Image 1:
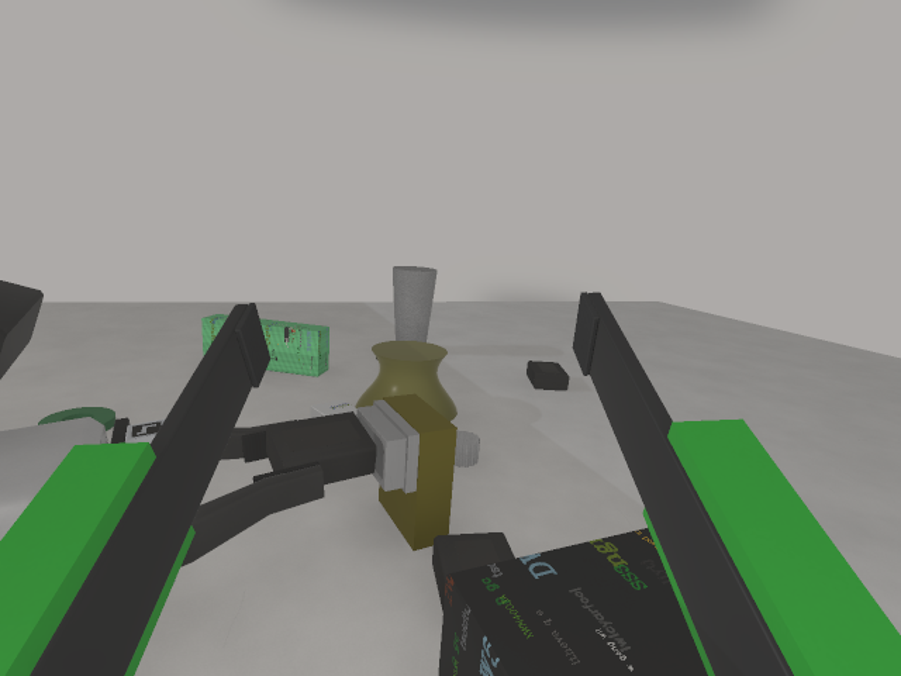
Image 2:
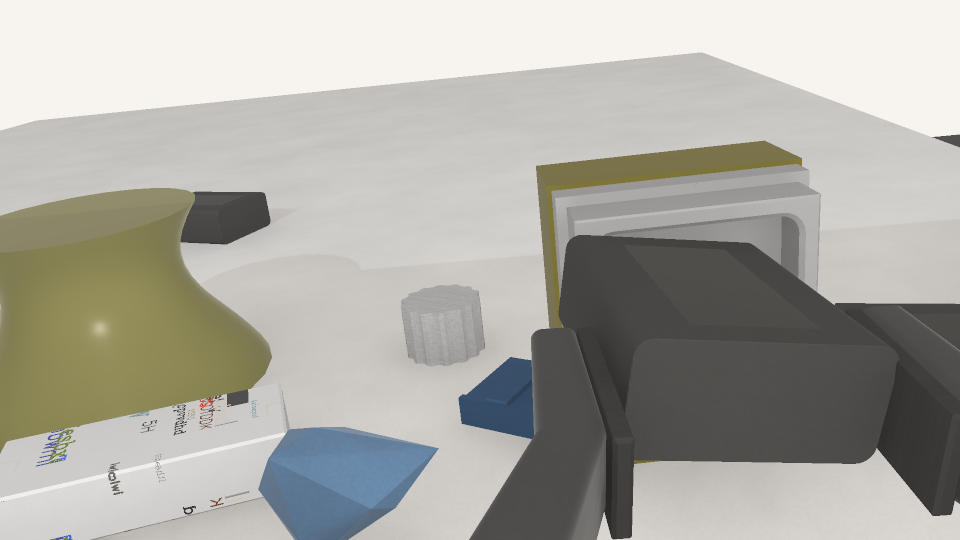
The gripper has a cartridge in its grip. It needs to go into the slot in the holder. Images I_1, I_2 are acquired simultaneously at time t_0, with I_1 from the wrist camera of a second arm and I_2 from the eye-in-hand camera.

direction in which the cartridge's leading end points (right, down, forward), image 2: [-0.09, -0.33, 0.94]
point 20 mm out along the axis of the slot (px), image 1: (330, 453)
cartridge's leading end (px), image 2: (658, 284)
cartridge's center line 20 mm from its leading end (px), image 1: (324, 448)
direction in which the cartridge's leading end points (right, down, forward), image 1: [0.85, -0.08, 0.52]
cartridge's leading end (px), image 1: (362, 441)
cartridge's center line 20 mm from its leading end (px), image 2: (696, 329)
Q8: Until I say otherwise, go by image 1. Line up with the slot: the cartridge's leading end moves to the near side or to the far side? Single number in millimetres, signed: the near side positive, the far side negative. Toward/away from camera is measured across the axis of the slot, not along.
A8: +7
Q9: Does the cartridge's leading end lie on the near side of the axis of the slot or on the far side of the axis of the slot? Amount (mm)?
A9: 7 mm to the far side
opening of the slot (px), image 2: (699, 277)
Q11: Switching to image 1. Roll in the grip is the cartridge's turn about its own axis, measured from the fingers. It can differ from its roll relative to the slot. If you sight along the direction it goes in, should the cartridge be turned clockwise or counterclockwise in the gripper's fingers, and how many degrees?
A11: Counterclockwise, 8 degrees
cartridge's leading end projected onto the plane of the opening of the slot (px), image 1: (364, 441)
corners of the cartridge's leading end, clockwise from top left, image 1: (352, 409), (377, 446), (374, 475), (349, 436)
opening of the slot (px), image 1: (369, 447)
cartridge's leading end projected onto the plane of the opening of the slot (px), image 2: (656, 282)
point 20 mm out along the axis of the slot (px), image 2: (736, 319)
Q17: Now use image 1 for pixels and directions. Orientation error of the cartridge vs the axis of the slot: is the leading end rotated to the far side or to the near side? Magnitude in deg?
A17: 2° to the far side
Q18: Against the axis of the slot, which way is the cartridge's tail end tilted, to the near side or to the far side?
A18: near side
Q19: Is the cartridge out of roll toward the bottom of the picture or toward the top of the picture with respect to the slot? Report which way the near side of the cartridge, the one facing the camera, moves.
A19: down
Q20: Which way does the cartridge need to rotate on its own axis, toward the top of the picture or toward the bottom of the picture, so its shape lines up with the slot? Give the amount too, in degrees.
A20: 10° up
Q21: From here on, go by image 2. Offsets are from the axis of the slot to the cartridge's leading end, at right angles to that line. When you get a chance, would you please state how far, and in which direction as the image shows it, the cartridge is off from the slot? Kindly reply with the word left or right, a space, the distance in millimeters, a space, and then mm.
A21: left 8 mm
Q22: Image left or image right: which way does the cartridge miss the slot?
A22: Image left
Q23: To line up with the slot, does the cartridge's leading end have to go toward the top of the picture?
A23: yes
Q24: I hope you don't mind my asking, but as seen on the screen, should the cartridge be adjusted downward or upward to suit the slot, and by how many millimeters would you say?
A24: Upward, 1 mm
